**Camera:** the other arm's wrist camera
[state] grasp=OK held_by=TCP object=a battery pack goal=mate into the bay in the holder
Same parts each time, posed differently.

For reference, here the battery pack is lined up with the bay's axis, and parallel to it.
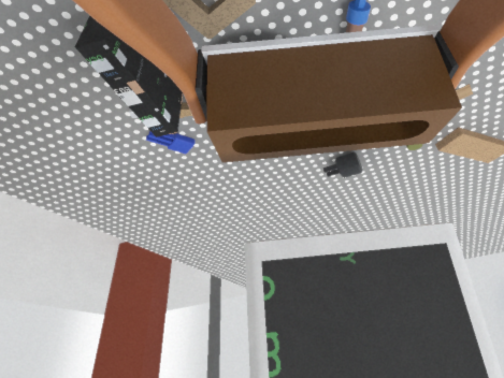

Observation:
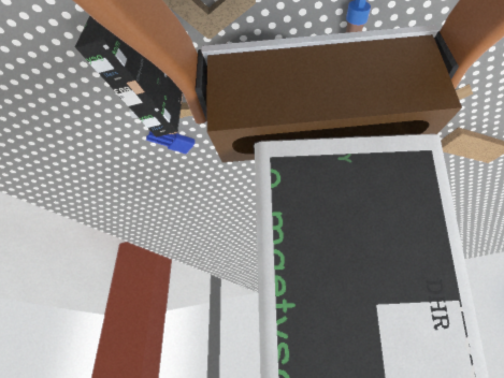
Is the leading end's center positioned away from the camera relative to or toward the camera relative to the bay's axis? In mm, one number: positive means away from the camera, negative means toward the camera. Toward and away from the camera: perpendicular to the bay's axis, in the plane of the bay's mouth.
-0.3
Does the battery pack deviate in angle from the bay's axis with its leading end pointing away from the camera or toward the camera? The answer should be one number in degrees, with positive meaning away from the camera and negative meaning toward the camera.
-9
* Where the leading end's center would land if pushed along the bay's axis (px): [344, 135]

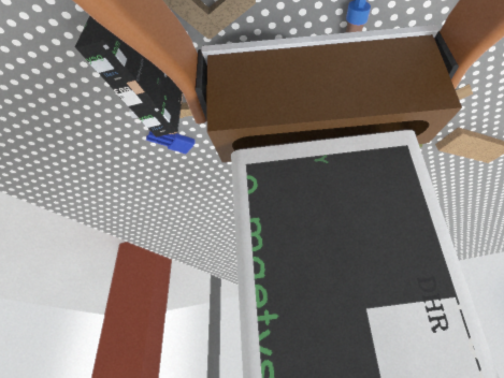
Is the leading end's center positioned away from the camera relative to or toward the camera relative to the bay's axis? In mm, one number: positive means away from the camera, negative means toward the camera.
-1.3
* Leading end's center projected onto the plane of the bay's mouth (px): [321, 137]

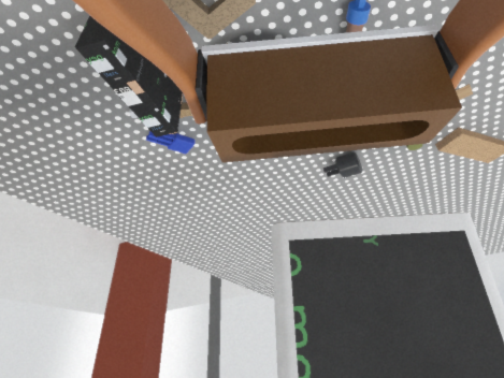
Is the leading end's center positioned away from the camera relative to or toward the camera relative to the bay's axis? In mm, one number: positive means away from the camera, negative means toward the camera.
4.8
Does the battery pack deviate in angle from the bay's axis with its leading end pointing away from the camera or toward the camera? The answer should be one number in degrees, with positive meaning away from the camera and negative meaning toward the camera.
5
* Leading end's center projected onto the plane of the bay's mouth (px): [351, 140]

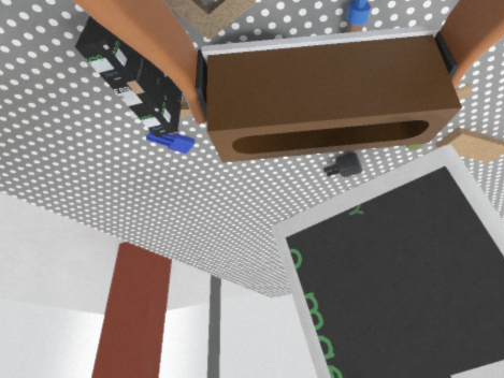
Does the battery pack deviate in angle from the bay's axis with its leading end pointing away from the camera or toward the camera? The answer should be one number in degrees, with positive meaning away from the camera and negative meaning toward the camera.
1
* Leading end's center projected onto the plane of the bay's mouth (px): [345, 136]

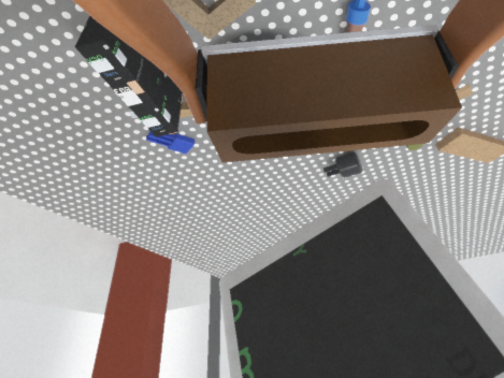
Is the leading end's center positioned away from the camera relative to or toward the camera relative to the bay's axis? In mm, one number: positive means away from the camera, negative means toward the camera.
1.1
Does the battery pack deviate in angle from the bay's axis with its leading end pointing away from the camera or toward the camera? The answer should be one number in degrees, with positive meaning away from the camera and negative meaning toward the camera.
29
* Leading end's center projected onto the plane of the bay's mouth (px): [294, 144]
